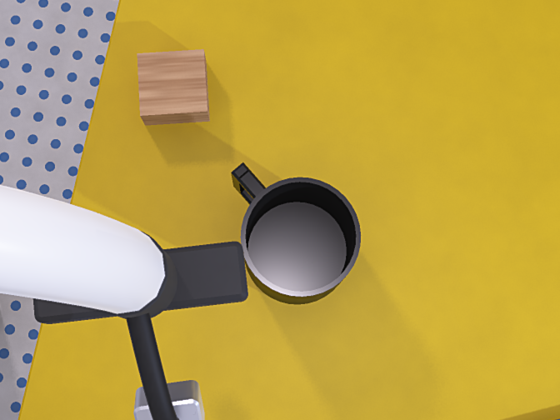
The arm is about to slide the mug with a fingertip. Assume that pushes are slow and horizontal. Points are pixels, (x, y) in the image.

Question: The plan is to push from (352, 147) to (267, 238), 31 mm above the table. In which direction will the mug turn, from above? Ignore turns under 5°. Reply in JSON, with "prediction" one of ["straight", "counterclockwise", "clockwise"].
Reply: {"prediction": "counterclockwise"}
